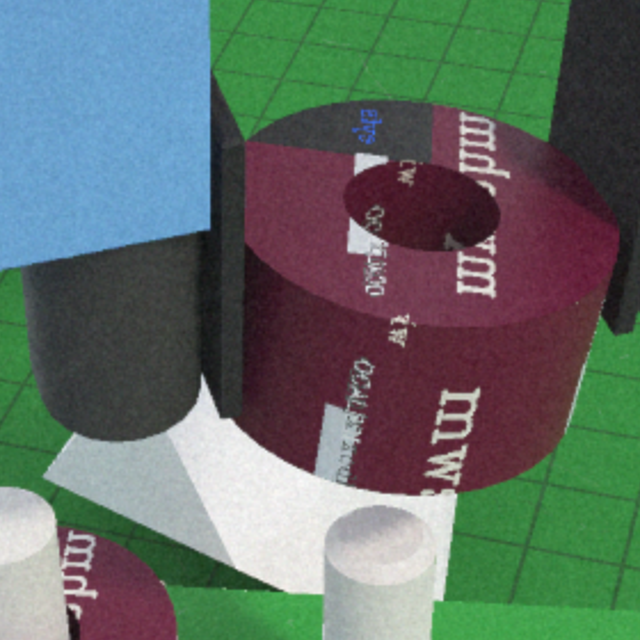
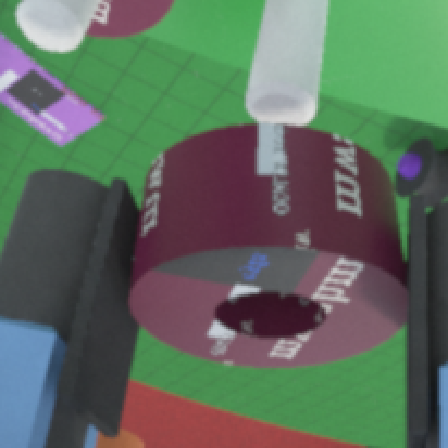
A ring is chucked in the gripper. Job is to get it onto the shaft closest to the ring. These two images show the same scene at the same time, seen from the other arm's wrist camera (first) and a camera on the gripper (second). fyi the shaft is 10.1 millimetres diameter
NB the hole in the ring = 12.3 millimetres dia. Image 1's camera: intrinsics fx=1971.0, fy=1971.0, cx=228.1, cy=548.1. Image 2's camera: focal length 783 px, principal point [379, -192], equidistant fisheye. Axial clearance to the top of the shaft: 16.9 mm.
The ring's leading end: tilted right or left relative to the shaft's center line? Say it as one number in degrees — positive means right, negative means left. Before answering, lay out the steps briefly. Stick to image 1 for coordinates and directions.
Leading end at [389, 373]
10 mm back along its center line: [408, 275]
If it were straight, that would be at [393, 276]
The difference has a component of 14.6 px right
At about 12.6 px/mm, that's 14.6 / 12.6 = 1.2 mm
Its rear end leans asin(1.2 / 10) = 7° that way, so its leading end points left
Final answer: -7

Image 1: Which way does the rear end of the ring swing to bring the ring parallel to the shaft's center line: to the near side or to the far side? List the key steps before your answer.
Leading end at [389, 373]
10 mm back along its center line: [408, 275]
If it were straight, that would be at [393, 276]
The difference has a component of 2.4 px to the far side
At about 7.62 px/mm, that's 2.4 / 7.62 = 0.3 mm
Its rear end leans asin(0.3 / 10) = 2° that way, so its leading end points to the near side
Final answer: Near side

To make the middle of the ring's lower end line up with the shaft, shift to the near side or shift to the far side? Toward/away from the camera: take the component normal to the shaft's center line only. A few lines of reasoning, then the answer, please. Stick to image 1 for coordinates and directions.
Image 1: leading end at [389, 373], shaft at [380, 534]
Image 2: leading end at [269, 200], shaft at [279, 112]
Let g be the gap along the axis, d the offset away from image 1's camera, and s the offset to the right in image 1
s ≈ 0.1 mm
In image 1 it looks 13.4 mm out along the axis: 0.71 g + 0.7 d = 13.4
In image 2 it looks 11.4 mm out along the axis: 0.75 g - 0.66 d + 0.12 s = 11.4
Solving: g = 16.9 mm, d = 2.0 mm
Final answer: Near side
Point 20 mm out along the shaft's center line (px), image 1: [388, 359]
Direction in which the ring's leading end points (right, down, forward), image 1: [-0.09, 0.72, 0.69]
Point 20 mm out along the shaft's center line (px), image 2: [261, 227]
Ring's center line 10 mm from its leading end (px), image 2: [269, 267]
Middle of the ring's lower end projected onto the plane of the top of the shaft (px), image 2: [284, 104]
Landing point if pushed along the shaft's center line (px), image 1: [383, 519]

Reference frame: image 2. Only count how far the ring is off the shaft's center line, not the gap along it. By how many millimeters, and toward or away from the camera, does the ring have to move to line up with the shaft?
1.8 mm away from the camera.

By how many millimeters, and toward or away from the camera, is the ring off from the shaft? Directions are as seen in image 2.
1.8 mm toward the camera.
